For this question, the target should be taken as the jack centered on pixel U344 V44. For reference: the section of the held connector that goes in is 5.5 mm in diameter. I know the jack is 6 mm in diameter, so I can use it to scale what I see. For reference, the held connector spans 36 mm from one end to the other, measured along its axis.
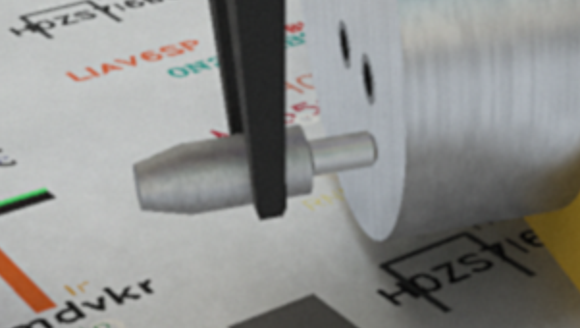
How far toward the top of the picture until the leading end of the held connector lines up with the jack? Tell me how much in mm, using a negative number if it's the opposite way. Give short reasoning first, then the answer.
Tip at (374, 147), jack at (344, 44)
Gap along the axis ≈ 5.9 mm
Pushed straight in, it lands at (411, 141)
Its miss has a component of 104.9 px toward the bottom of the picture
Scale that way ≈ 6.03 px/mm
Offset = 104.9 / 6.03 = 17.4 mm
So: +17.4
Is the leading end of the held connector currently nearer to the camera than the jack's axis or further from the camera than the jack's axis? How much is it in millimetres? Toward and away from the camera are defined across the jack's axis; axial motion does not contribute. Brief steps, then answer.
Tip at (374, 147), jack at (344, 44)
Gap along the axis ≈ 5.9 mm
Pushed straight in, it lands at (411, 141)
Its miss has a component of 52.0 px nearer to the camera
Scale that way ≈ 1.3 px/mm
Offset = 52.0 / 1.3 = 40.0 mm
So: nearer, 40.0 mm
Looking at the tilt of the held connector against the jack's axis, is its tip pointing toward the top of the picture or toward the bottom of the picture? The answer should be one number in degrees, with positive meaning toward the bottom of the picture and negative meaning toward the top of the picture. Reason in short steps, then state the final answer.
Tip at (374, 147)
30 mm back along its center line: (177, 180)
If it were straight, that would be at (176, 177)
The difference has a component of 2.8 px toward the bottom of the picture
At about 6.83 px/mm, that's 2.8 / 6.83 = 0.4 mm
Its tail end leans asin(0.4 / 30) = 1° that way, so its tip points toward the top of the picture
So: -1
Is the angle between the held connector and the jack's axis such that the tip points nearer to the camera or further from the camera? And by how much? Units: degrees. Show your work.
If it were straight, the held connector would be seen about 78° from end-on
It's seen about 76° from end-on
Its tail end leans 78 - 76 = 2° nearer to the camera, so its tip points further from the camera
So: further, 2°
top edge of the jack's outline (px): (342, 28)
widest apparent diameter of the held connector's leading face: 25 px
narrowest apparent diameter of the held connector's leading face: 6 px
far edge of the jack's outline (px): (341, 45)
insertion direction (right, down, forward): [0.95, -0.15, 0.27]
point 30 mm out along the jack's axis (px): (176, 66)
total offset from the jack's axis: 43.5 mm
